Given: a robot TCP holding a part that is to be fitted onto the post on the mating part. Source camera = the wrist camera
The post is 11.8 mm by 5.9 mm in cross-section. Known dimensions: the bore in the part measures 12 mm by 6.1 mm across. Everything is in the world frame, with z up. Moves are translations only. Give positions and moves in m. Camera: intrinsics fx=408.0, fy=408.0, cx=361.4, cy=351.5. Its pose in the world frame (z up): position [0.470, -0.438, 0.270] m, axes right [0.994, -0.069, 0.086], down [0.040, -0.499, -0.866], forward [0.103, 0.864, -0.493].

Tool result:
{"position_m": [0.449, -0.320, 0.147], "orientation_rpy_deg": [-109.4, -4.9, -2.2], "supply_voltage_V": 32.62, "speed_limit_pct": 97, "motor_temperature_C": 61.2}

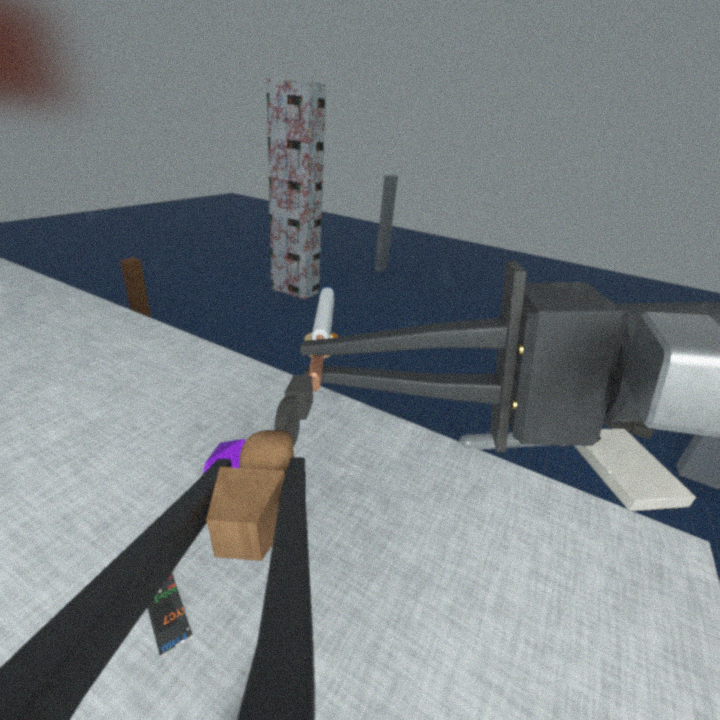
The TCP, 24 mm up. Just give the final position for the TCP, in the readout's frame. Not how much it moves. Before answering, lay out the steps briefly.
Now at [0.449, -0.320, 0.147]
Move by [0.000, 0.000, 0.024]
x: 0.449 + 0.000 = 0.449
y: -0.320 + 0.000 = -0.320
z: 0.147 + 0.024 = 0.171
Answer: [0.449, -0.320, 0.171]

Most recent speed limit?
97%

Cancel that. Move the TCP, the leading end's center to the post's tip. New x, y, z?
[0.455, -0.314, 0.147]
